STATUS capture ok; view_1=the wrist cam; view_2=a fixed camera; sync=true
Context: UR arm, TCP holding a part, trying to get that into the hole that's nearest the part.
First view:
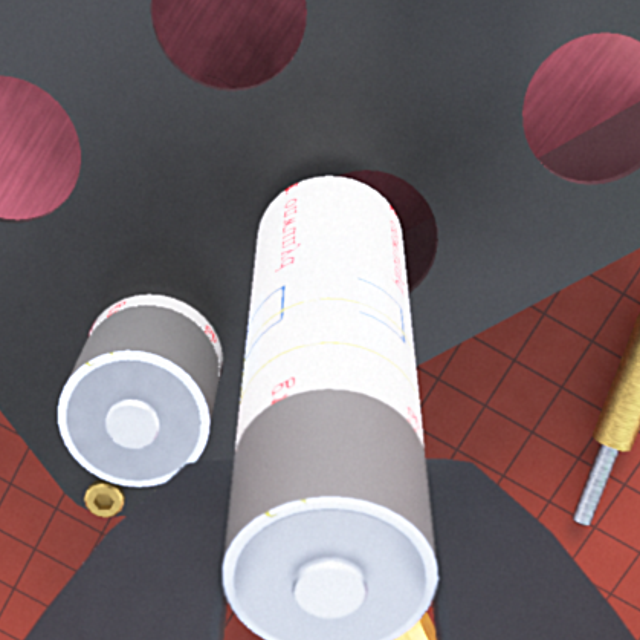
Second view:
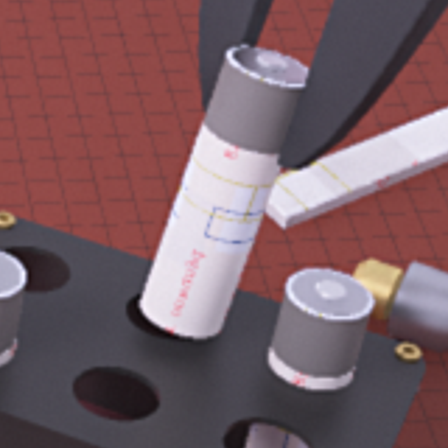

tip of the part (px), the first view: [329, 242]
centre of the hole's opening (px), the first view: [366, 240]
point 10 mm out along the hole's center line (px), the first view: [368, 263]
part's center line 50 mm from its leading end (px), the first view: [329, 455]
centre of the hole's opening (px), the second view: [167, 314]
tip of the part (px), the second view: [180, 315]
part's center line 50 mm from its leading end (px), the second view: [243, 140]
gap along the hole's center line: 0.4 cm
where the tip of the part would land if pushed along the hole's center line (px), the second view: [178, 327]
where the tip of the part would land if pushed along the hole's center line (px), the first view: [329, 234]
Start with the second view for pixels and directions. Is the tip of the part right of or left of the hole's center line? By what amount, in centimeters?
right, 0.3 cm
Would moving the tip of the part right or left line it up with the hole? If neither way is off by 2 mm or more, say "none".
left
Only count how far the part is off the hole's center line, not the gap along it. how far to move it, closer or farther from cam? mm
farther, 4 mm
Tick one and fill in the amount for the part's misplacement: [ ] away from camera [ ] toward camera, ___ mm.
Toward camera, 4 mm
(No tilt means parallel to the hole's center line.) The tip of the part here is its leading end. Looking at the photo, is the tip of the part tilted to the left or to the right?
To the left.
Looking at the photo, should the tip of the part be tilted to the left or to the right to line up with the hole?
To the right.
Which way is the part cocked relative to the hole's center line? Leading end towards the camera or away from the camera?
towards
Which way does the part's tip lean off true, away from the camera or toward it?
Toward
